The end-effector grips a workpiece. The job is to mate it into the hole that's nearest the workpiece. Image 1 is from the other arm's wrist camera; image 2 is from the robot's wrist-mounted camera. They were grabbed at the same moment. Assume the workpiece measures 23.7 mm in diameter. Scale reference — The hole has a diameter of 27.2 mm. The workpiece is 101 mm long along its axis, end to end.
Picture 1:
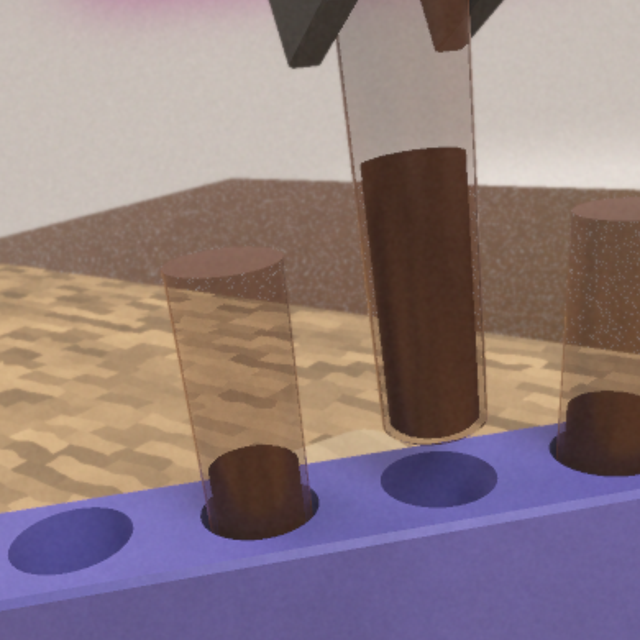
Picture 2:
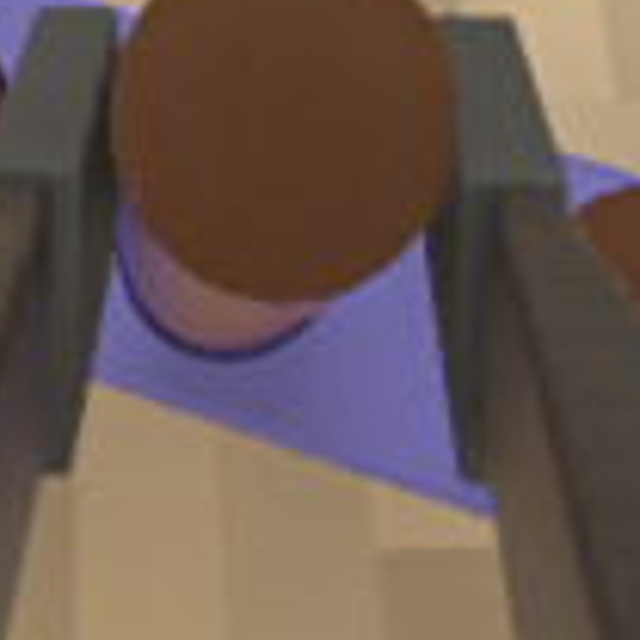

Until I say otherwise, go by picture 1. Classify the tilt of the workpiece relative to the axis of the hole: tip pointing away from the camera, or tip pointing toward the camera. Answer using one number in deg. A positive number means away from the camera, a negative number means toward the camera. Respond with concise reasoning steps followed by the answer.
If it were straight, the workpiece would be seen about 65° from end-on
It's seen about 64° from end-on
Its tail end leans 65 - 64 = 1° toward the camera, so its tip points away from the camera
Answer: 1
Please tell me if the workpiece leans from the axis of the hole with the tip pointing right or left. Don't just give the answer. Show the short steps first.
Tip at x=434, y=423
50 mm back along its center line: x=415, y=191
If it were straight, that would be at x=429, y=189
The difference has a component of 14.5 px left
At about 5.2 px/mm, that's 14.5 / 5.2 = 2.8 mm
Its tail end leans asin(2.8 / 50) = 3° that way, so its tip points right
Answer: right
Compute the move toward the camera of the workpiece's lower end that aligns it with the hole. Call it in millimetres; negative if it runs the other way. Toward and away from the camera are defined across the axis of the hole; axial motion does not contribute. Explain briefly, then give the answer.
Tip at x=434, y=423, hole at x=438, y=477
Gap along the axis ≈ 13.7 mm
Pushed straight in, it lands at x=436, y=476
Its miss has a component of 1.5 px away from the camera
Scale that way ≈ 2.07 px/mm
Offset = 1.5 / 2.07 = 0.7 mm
Answer: 0.7
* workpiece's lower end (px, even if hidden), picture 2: x=227, y=231
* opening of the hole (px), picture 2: x=229, y=234
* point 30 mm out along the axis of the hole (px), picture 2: x=224, y=206
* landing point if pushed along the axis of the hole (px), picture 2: x=229, y=242
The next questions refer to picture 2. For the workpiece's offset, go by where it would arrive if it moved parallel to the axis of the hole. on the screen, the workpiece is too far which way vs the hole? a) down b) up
a
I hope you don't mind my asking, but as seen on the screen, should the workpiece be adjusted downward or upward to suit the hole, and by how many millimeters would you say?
Upward, 0.9 mm
